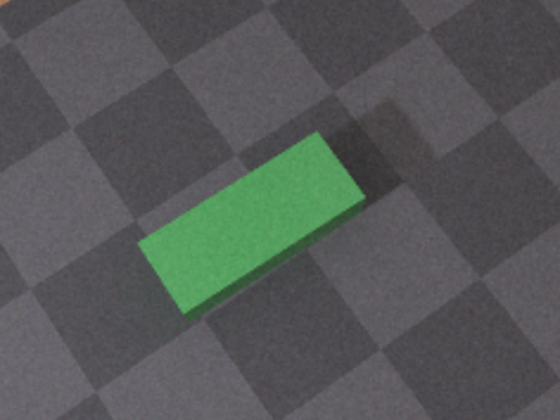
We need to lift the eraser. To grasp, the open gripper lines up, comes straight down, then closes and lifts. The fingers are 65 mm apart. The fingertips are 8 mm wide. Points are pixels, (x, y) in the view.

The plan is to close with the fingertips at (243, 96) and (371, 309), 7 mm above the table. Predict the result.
It's held firmly, and lifts cleanly.
